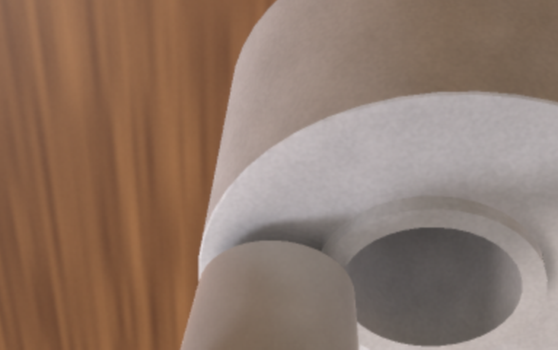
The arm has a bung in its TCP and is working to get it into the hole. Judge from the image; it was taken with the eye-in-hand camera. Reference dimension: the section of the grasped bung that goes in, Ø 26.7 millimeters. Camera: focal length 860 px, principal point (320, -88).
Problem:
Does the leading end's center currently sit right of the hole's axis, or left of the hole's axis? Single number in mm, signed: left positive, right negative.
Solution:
+24
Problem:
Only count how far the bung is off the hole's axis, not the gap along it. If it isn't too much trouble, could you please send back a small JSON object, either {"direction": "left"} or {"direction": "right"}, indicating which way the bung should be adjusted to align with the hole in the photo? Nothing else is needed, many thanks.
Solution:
{"direction": "right"}
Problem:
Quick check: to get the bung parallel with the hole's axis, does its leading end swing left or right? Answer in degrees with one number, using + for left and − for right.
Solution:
0
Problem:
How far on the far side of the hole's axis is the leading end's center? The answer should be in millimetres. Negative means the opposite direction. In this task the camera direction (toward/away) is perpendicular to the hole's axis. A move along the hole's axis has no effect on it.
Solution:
0
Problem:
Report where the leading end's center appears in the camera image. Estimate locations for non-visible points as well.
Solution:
(276, 294)
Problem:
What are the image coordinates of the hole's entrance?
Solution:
(430, 289)
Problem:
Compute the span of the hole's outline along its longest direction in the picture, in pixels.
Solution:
182 px
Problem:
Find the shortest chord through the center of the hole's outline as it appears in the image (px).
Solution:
118 px
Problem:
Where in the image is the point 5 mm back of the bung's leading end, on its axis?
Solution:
(273, 323)
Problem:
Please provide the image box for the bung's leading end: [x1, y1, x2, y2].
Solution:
[198, 240, 354, 342]
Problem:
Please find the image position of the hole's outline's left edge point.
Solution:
(340, 287)
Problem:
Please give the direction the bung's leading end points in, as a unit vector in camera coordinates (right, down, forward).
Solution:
[0.04, -0.49, 0.87]
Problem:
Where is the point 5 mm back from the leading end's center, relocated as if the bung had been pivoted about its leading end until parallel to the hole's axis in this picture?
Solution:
(273, 323)
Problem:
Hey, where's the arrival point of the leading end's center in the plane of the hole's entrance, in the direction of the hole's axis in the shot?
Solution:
(277, 287)
